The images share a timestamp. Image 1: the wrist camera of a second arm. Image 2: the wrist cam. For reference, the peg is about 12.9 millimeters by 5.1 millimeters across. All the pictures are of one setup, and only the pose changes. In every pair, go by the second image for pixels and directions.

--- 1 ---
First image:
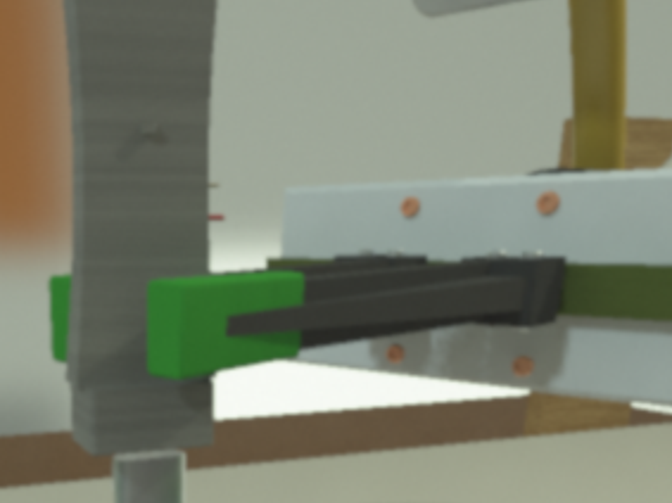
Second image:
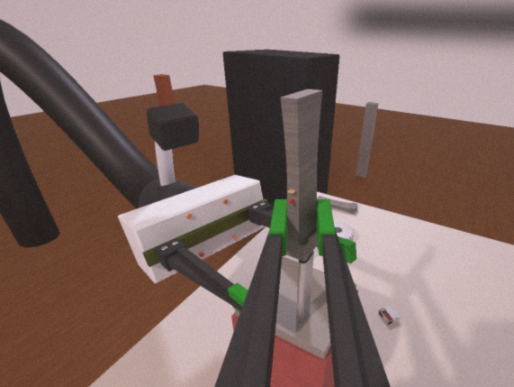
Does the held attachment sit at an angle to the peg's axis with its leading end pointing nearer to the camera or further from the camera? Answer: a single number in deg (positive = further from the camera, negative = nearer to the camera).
-1

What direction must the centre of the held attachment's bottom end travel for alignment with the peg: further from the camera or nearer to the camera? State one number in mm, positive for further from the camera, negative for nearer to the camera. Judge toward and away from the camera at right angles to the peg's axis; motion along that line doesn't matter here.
-3.8

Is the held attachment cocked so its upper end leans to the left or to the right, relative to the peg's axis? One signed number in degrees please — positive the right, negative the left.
-2

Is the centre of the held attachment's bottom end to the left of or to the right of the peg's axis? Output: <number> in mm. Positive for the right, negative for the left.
-2.3
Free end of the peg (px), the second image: [306, 256]
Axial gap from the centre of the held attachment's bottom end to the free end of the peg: 3.1 mm

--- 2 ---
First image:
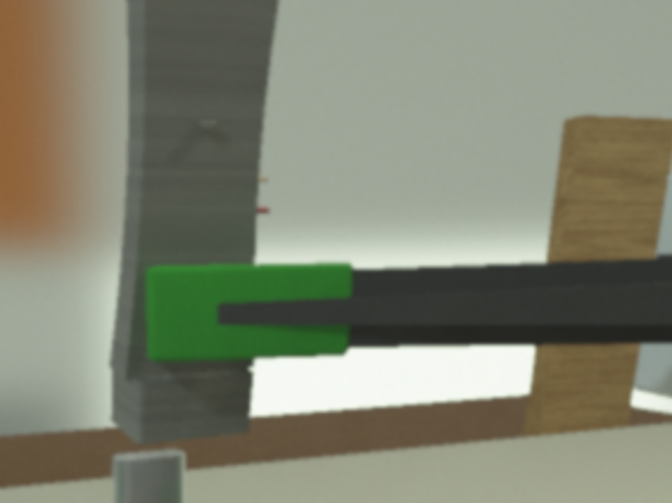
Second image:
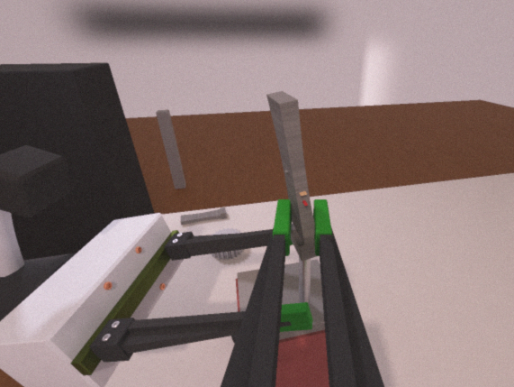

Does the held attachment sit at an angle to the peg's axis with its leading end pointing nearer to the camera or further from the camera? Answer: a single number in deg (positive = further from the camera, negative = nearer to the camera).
2

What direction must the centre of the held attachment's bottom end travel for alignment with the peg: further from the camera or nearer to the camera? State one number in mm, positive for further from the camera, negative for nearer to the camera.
5.5

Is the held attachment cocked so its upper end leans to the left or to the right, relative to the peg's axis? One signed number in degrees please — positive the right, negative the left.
-8

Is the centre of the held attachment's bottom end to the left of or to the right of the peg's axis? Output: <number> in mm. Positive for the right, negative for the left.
1.4
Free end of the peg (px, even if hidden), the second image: [304, 246]
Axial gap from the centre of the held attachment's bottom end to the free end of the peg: 4.4 mm

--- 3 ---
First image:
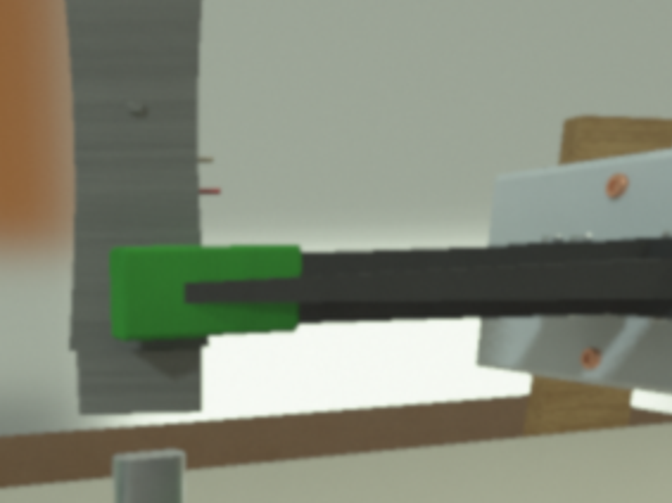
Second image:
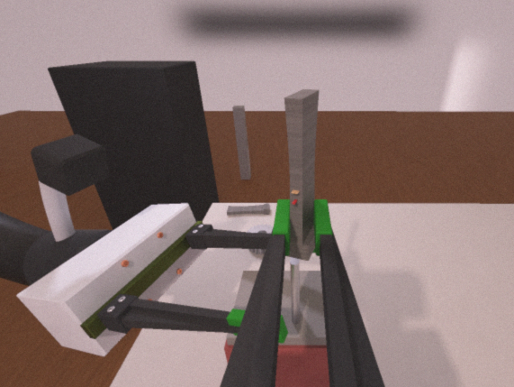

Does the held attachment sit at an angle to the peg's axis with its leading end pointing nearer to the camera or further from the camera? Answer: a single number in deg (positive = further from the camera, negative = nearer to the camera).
0

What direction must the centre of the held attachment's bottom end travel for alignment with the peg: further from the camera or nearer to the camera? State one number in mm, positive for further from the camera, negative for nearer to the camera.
0.2

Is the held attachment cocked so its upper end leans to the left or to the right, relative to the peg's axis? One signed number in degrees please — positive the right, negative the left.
0

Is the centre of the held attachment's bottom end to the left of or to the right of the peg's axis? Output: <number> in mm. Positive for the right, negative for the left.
4.6
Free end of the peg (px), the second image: [294, 257]
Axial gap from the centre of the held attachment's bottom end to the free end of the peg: 7.4 mm

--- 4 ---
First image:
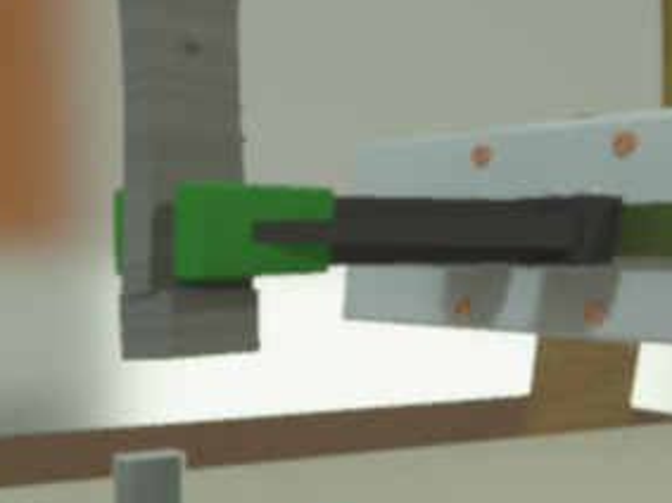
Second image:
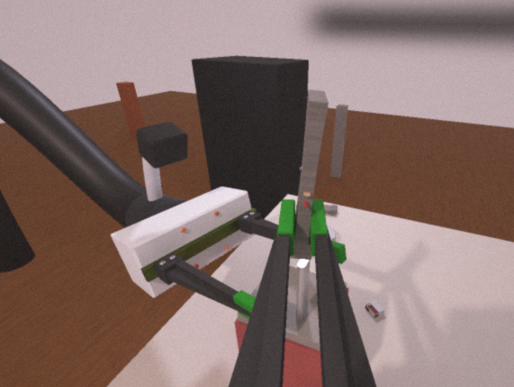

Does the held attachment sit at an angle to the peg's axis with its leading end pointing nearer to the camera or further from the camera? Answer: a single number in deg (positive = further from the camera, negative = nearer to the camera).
1

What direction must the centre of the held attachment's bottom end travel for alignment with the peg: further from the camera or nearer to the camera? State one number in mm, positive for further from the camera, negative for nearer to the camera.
7.1

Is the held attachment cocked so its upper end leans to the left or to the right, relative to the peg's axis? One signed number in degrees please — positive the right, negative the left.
4

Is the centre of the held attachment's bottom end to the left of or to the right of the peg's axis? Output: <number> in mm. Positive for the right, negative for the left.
-3.1
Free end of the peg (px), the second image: [303, 260]
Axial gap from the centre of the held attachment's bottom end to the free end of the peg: 16.4 mm

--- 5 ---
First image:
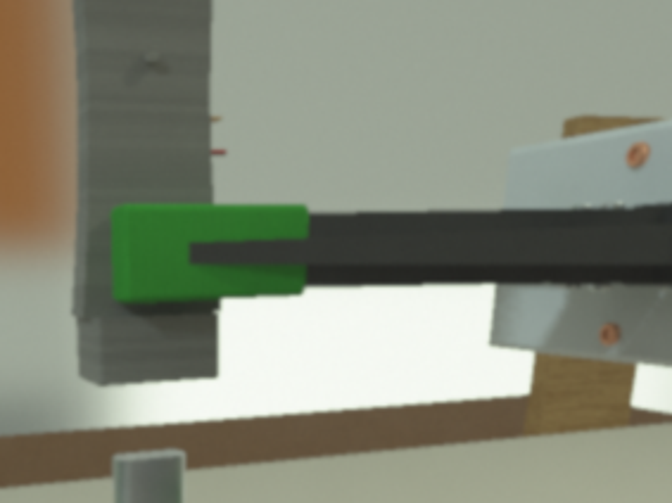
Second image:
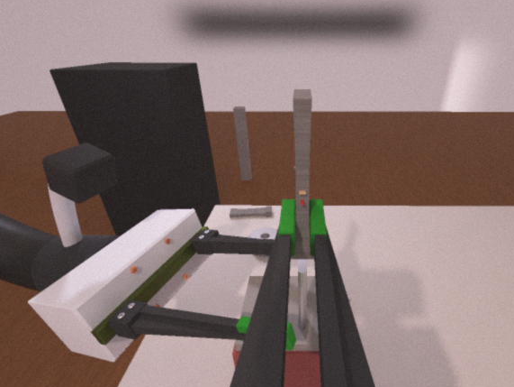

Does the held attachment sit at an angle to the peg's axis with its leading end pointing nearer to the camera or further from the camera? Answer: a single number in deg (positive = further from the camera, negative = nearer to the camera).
0

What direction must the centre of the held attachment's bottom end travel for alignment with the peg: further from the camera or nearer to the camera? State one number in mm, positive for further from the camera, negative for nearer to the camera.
0.0

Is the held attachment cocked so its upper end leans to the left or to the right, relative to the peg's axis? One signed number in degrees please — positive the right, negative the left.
0

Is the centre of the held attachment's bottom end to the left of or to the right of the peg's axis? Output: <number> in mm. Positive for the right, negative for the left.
0.0
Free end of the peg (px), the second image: [302, 265]
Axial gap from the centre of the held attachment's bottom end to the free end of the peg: 13.2 mm

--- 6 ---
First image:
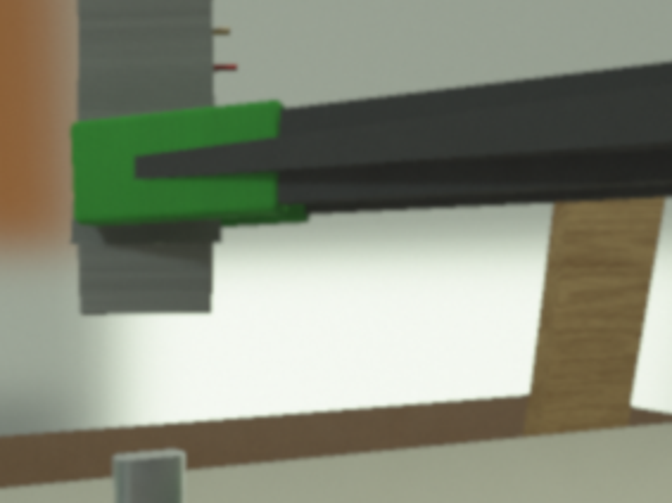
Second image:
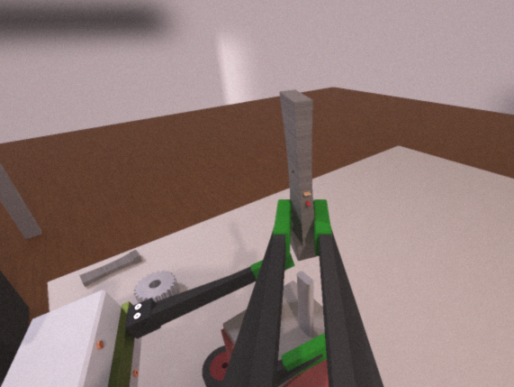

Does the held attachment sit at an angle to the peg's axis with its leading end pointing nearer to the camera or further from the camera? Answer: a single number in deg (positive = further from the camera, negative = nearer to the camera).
1

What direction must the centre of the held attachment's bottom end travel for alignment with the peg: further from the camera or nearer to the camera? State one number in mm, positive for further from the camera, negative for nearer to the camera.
0.2

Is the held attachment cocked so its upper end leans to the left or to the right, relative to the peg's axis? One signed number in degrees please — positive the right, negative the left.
-2

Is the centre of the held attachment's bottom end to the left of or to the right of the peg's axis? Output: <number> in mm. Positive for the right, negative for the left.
-0.2
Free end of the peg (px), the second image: [305, 277]
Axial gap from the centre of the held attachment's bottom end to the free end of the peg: 24.0 mm
